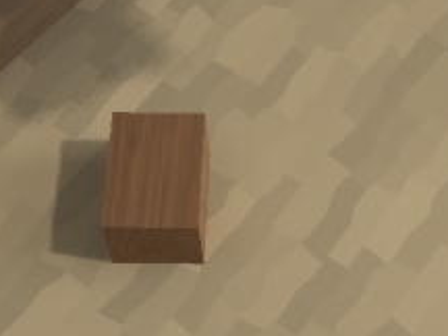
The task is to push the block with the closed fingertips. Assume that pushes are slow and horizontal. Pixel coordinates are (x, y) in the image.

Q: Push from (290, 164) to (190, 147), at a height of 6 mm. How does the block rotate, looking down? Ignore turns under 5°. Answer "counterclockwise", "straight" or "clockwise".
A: counterclockwise
